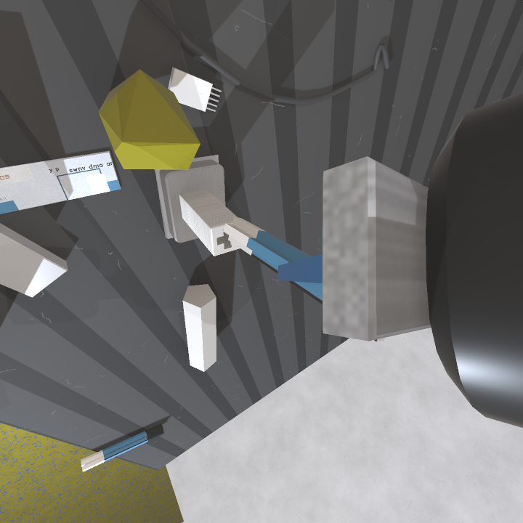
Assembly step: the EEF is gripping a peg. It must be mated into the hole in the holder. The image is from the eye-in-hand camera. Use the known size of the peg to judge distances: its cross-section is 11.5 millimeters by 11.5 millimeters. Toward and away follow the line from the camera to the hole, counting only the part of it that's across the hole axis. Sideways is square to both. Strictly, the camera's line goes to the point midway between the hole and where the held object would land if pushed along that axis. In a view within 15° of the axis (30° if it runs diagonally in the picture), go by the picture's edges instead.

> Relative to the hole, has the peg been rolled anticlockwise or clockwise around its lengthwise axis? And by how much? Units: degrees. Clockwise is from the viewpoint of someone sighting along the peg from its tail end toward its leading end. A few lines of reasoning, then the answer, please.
Across its leading end, its midline runs from (231, 240) to (237, 217)
Matched to the hole, that would run from (235, 239) to (233, 217)
So it's rolled about 23° clockwise
=> 23° clockwise
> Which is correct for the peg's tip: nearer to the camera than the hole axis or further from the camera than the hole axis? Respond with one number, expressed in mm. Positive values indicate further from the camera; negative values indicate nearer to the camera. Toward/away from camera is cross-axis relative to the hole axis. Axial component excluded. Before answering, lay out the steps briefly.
Leading end at (234, 228), hole at (227, 238)
Gap along the axis ≈ 4.6 mm
Pushed straight in, it lands at (230, 224)
Its miss has a component of 7.9 px nearer to the camera
Scale that way ≈ 1.58 px/mm
Offset = 7.9 / 1.58 = 5.0 mm
=> -5.0
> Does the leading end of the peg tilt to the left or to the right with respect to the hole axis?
left
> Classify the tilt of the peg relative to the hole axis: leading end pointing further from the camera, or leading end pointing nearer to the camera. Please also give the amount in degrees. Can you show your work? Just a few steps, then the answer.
Leading end at (234, 228)
30 mm back along its center line: (270, 251)
If it were straight, that would be at (268, 261)
The difference has a component of 4.6 px nearer to the camera
At about 1.64 px/mm, that's 4.6 / 1.64 = 2.8 mm
Its tail end leans asin(2.8 / 30) = 5° that way, so its leading end points further from the camera
=> 5° further
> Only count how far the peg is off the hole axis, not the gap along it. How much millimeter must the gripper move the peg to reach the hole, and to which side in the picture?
5.8 mm to the left
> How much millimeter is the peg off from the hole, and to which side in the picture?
5.8 mm to the right
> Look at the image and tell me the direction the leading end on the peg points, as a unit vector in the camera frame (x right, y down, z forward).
[-0.56, -0.39, 0.73]
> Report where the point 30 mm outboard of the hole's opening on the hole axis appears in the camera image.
(258, 270)
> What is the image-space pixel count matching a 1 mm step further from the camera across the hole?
1.5
